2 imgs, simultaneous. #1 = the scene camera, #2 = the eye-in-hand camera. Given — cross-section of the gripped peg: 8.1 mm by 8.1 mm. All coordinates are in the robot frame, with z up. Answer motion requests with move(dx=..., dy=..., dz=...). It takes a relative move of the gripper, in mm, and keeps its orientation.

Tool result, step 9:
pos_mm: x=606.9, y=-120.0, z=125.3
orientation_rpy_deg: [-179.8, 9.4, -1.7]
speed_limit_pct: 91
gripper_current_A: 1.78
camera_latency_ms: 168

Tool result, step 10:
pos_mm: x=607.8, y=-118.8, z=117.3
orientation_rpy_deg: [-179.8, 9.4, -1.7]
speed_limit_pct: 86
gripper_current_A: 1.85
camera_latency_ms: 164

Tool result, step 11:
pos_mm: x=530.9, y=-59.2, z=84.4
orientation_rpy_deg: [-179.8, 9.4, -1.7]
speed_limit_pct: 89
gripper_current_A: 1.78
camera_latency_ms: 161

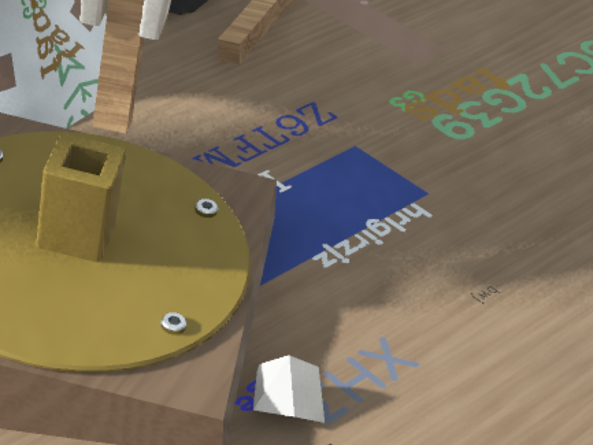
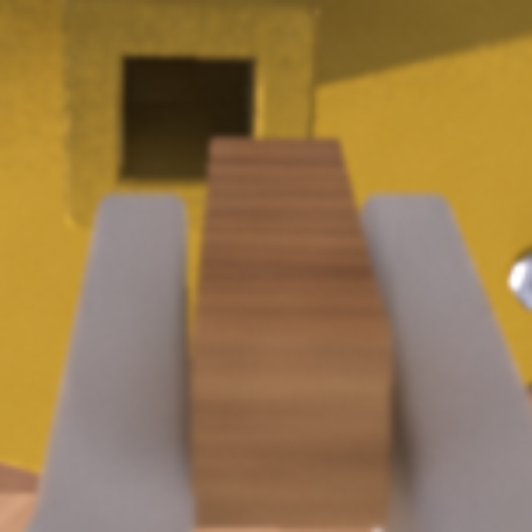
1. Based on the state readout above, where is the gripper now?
x=530.9, y=-59.2, z=84.4
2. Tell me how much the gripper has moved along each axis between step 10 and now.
x=-76.9, y=59.6, z=-32.9
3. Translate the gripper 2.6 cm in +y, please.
move(dx=0.0, dy=26.0, dz=0.0)
